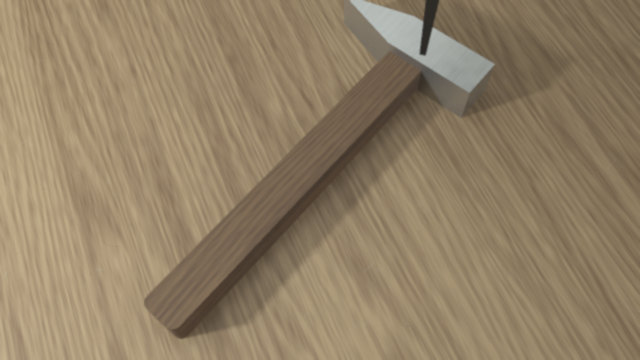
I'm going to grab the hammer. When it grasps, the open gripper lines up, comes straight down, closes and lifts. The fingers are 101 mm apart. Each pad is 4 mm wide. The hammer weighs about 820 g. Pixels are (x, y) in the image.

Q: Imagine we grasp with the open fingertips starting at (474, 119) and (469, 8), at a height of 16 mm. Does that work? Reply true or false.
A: false
